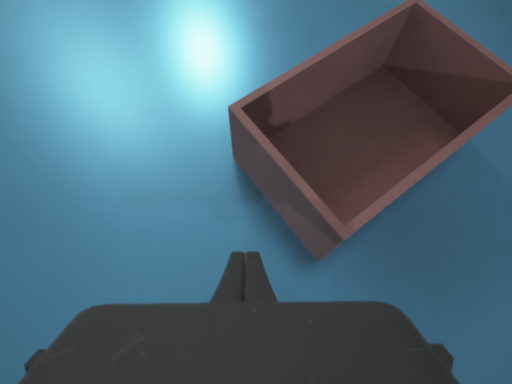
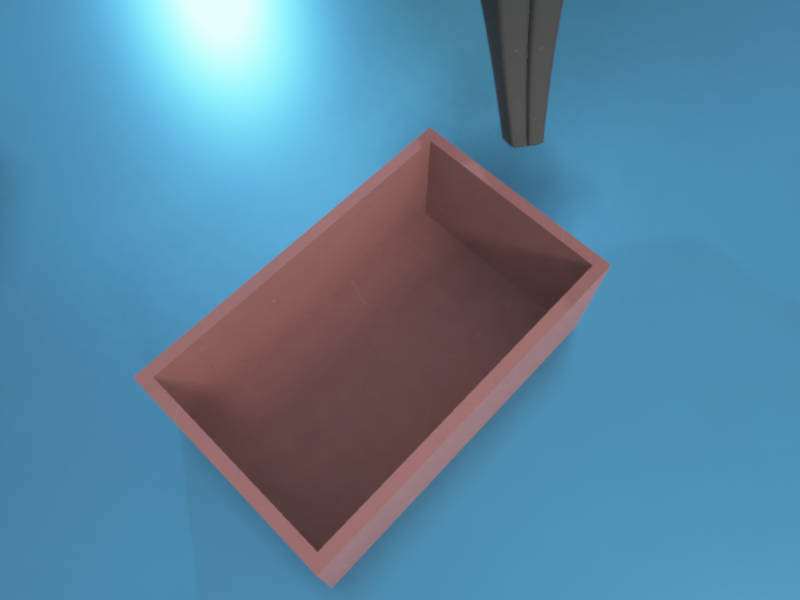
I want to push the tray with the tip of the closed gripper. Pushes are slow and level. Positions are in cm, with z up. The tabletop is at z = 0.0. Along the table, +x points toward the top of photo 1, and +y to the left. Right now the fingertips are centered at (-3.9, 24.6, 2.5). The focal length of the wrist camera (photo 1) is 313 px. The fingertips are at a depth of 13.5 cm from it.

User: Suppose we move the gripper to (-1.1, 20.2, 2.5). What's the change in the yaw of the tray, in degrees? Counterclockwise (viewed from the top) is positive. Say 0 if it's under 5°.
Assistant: 8

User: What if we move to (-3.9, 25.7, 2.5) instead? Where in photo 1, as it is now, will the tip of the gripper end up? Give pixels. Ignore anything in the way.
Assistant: (218, 265)

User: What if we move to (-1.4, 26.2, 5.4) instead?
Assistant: (202, 186)
